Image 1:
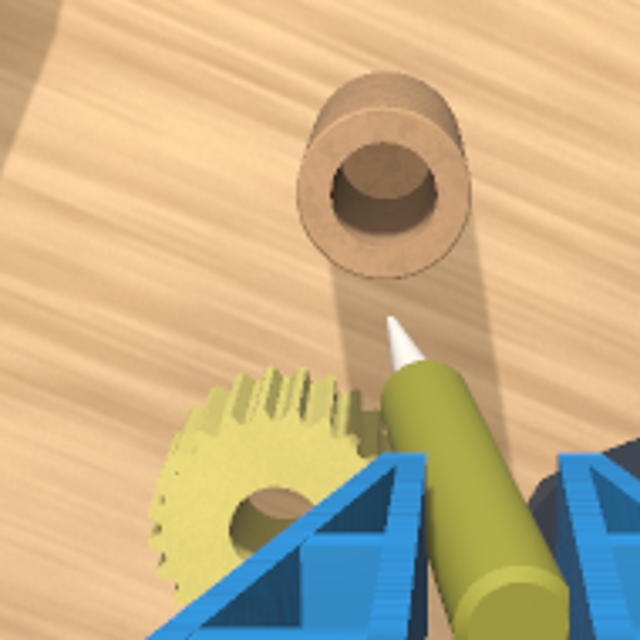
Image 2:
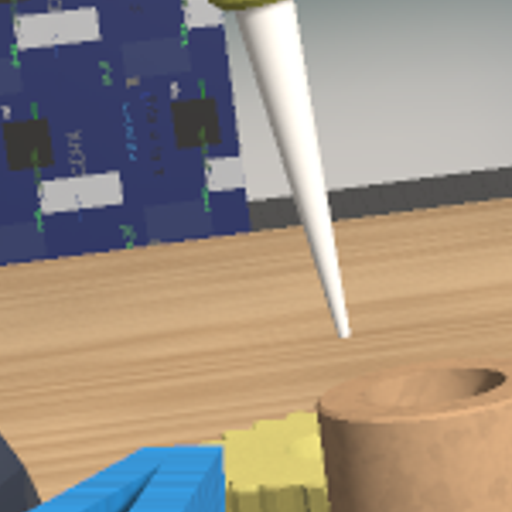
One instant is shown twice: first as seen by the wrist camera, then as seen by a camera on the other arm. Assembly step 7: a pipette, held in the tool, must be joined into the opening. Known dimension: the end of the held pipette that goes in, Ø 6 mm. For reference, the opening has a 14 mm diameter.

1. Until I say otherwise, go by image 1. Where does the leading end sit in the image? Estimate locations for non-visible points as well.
(391, 320)
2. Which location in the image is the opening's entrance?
(384, 195)
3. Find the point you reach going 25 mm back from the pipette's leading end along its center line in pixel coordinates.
(413, 375)
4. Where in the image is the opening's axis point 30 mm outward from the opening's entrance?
(381, 242)
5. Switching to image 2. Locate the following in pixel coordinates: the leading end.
(344, 336)
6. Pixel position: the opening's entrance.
(434, 386)
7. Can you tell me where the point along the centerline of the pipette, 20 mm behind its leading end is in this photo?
(297, 145)
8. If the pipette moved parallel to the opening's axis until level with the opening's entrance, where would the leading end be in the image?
(347, 365)
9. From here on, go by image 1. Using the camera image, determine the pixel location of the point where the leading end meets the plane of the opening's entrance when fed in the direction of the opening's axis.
(391, 314)
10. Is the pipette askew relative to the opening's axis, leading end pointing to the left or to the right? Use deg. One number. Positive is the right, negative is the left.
-6
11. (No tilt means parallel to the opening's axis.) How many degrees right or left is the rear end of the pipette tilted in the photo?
6° right.
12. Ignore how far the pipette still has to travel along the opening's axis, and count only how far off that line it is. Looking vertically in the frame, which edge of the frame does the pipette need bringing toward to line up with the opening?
The top edge
